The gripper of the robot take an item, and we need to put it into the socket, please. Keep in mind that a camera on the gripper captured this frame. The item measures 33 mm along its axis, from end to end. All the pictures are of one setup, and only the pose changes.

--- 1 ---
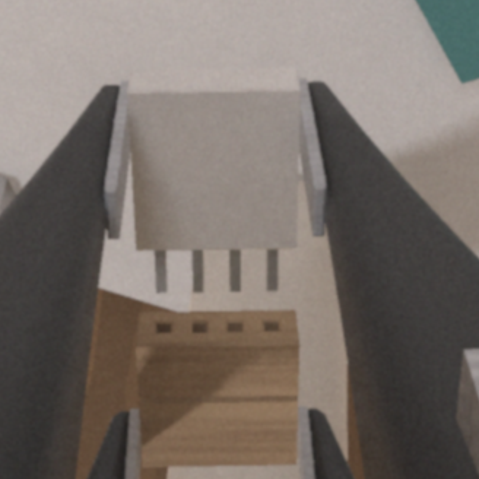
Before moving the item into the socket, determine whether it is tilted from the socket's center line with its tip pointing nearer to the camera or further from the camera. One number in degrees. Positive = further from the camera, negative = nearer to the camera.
0
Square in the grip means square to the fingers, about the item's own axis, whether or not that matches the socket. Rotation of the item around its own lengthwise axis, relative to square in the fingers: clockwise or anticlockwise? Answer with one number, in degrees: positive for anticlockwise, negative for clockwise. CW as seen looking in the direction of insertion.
0
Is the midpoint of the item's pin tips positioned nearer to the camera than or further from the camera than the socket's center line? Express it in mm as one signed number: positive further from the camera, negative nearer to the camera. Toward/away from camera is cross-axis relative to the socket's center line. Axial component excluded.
0.0
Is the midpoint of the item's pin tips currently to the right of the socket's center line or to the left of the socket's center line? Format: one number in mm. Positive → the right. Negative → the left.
0.0
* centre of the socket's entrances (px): [217, 326]

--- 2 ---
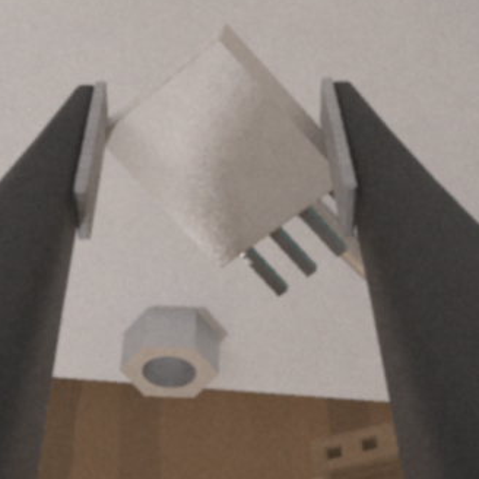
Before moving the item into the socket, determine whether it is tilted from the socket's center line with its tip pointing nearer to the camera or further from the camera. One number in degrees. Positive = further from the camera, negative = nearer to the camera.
-9
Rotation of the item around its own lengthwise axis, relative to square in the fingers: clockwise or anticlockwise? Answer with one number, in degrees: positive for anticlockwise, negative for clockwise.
-14
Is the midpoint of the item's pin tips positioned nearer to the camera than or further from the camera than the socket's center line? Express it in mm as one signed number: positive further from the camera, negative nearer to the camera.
0.2
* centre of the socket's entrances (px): [386, 439]

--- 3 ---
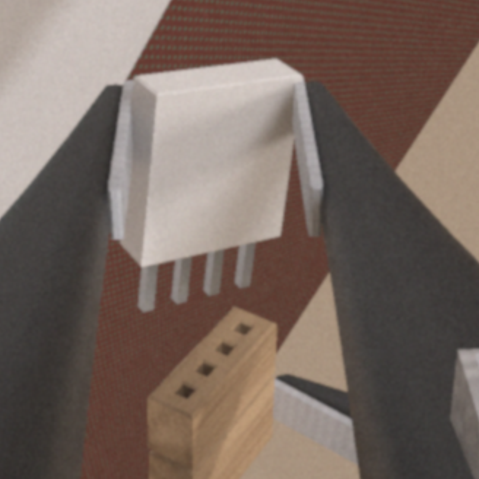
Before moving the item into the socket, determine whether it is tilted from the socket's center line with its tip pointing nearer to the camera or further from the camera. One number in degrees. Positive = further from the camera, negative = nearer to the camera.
-6
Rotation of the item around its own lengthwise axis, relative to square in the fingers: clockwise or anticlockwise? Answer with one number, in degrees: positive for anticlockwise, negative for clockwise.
31
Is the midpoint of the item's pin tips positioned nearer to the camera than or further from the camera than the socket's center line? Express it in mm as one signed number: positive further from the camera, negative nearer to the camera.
-0.5
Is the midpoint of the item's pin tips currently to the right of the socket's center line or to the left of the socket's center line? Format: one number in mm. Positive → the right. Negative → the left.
-2.8
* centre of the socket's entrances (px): [215, 357]
